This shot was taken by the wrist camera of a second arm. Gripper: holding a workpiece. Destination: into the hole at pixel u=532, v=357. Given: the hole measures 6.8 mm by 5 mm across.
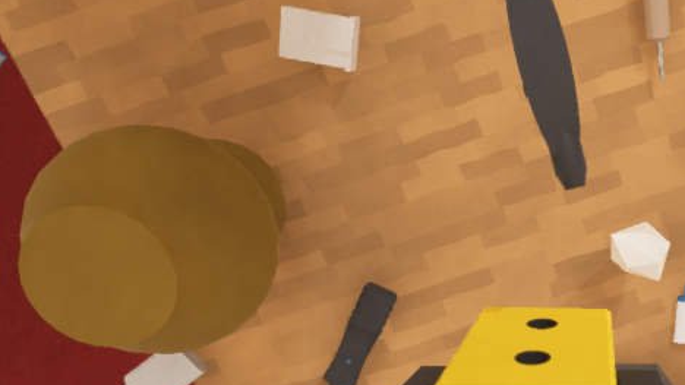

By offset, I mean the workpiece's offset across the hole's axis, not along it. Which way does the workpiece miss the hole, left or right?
right
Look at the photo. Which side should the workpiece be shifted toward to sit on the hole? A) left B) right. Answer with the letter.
A
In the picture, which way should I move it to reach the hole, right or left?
left
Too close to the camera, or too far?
Too far.
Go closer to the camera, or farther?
Closer.
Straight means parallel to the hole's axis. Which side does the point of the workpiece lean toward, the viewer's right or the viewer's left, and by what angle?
The viewer's right, 15°
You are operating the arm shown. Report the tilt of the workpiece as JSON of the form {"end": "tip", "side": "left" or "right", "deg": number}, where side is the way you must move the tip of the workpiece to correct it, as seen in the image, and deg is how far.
{"end": "tip", "side": "left", "deg": 15}
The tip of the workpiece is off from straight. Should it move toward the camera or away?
away
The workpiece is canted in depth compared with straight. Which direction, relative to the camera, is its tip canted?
Toward the camera
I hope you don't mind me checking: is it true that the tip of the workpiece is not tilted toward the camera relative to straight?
No
